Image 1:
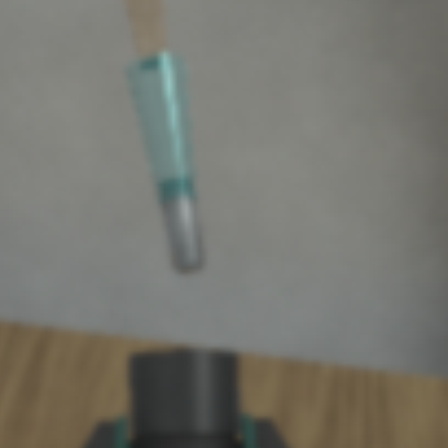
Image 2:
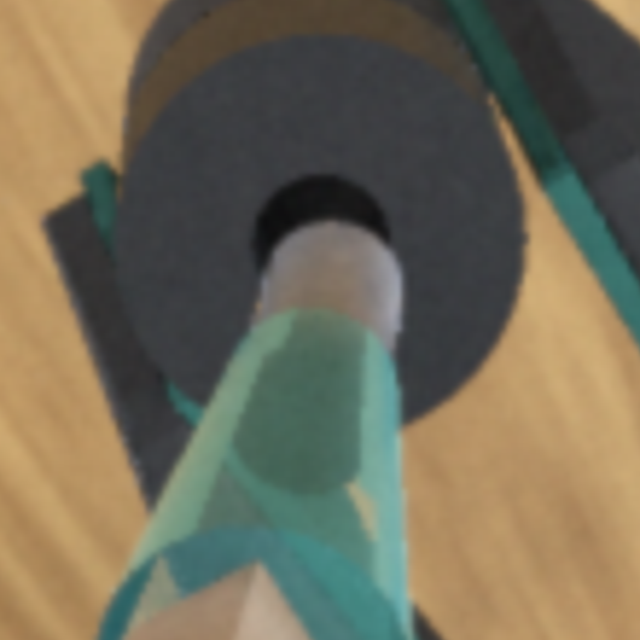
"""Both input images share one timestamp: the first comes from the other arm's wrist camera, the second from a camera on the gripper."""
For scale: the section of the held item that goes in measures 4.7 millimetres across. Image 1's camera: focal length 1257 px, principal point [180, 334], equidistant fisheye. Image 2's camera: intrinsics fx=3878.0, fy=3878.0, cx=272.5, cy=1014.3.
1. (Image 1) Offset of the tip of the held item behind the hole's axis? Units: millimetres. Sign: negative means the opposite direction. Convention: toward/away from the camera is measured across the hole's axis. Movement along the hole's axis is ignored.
1.3
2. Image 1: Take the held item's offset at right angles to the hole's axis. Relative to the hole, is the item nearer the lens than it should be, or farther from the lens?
Farther
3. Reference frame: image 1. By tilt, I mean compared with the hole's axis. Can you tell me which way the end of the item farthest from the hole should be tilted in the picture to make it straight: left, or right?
Right
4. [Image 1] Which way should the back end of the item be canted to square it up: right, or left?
It should be canted right.
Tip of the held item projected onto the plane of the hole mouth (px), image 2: [325, 200]
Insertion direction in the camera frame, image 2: [-0.02, -0.41, 0.91]
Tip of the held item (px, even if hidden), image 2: [335, 276]
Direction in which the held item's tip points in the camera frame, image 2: [0.09, -0.51, 0.85]
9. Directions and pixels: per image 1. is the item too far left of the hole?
no
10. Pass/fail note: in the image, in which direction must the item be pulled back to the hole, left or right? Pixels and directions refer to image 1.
Left
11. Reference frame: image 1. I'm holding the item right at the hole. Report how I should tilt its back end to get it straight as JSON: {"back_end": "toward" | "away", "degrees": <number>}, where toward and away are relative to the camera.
{"back_end": "away", "degrees": 3}
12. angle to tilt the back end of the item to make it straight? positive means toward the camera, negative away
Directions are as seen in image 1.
-3°
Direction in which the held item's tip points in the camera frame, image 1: [0.16, 0.98, -0.07]
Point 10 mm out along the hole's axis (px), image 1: [183, 283]
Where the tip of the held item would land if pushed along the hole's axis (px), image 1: [190, 355]
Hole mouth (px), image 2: [321, 244]
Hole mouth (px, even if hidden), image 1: [184, 354]
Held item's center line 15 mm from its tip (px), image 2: [299, 447]
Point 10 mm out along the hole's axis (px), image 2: [329, 309]
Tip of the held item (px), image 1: [189, 271]
